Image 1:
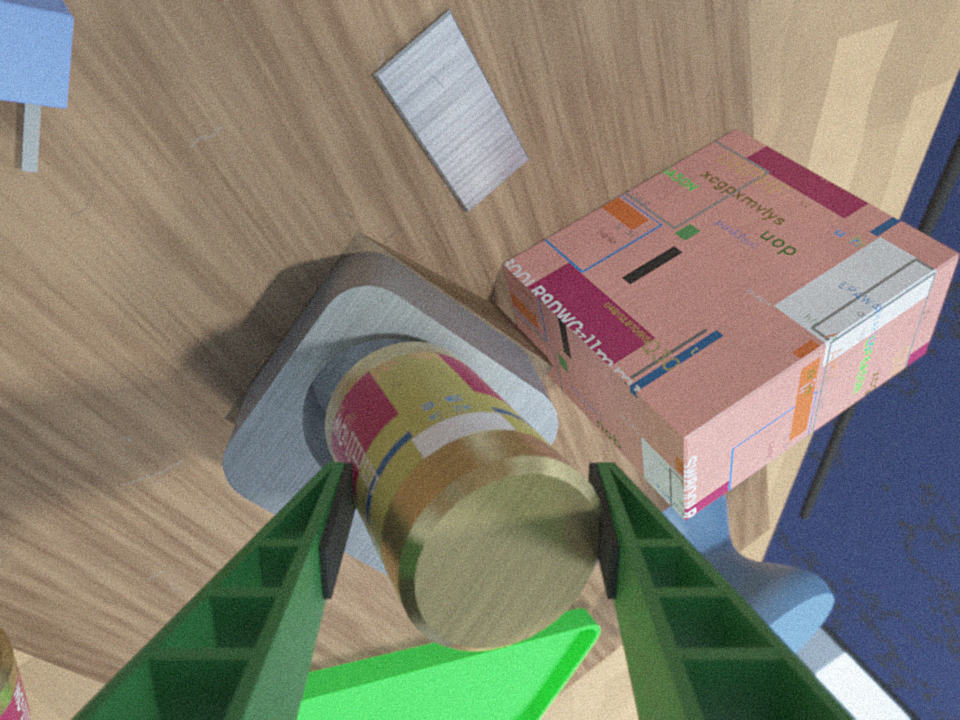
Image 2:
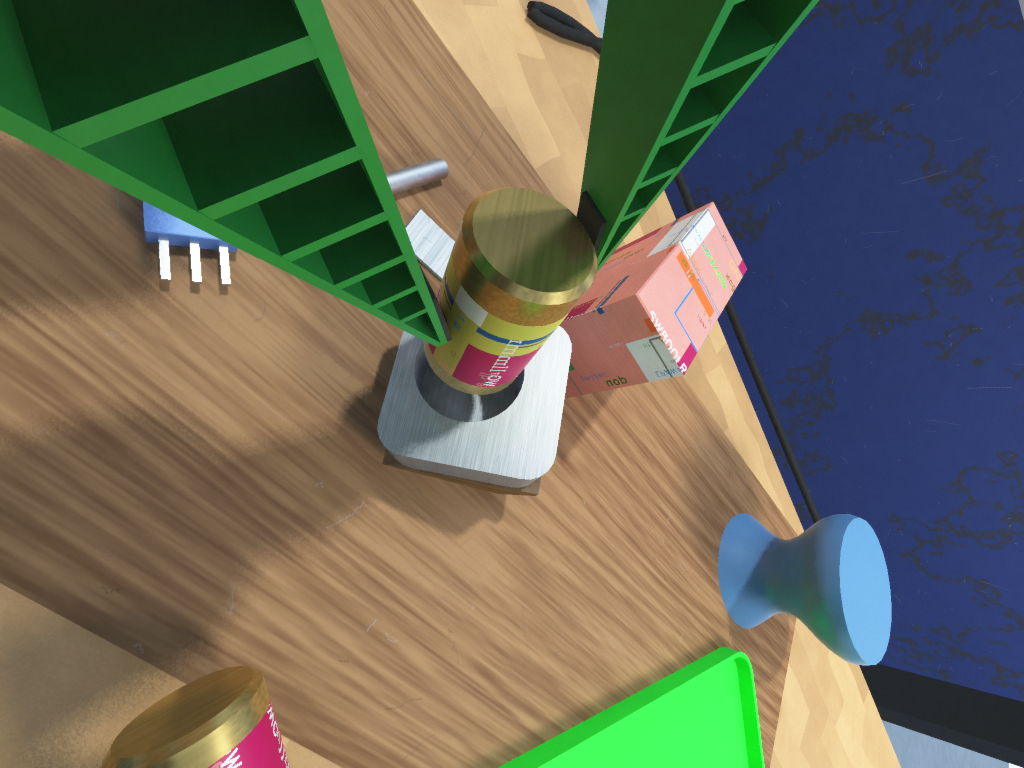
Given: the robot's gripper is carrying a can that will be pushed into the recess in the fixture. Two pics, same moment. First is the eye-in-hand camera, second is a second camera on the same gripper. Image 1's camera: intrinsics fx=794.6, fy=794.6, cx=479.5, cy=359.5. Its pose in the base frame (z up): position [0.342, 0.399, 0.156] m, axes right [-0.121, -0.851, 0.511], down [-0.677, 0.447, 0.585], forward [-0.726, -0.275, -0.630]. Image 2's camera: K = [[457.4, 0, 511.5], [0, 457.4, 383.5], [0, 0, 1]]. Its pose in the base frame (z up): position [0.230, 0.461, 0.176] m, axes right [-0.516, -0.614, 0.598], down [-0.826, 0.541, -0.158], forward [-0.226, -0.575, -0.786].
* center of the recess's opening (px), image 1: (390, 420)
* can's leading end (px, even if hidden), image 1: (403, 415)
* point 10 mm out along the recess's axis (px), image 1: (391, 440)
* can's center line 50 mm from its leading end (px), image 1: (491, 536)
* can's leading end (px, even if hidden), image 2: (473, 350)
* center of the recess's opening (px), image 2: (470, 368)
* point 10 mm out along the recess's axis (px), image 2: (470, 358)
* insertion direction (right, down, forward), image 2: [-0.11, 0.31, 0.95]
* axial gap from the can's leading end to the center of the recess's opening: 5.6 mm
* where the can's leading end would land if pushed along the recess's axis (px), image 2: (473, 356)
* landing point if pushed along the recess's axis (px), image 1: (402, 404)
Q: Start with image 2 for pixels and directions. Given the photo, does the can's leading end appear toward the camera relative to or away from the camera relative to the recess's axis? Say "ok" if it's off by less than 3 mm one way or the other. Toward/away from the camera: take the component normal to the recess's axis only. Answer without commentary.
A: away
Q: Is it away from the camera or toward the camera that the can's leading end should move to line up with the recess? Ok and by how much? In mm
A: toward, 4.7 mm
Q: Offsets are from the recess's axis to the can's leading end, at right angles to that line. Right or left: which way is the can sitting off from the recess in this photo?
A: right
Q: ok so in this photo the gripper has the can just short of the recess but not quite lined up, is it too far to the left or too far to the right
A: too far to the right
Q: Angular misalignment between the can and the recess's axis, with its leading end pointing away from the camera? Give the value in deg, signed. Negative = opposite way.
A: -7.5
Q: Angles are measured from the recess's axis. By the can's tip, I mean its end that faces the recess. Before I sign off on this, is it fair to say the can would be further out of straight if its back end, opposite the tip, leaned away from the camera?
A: Yes
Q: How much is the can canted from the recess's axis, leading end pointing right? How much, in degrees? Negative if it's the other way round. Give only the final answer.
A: -12.8
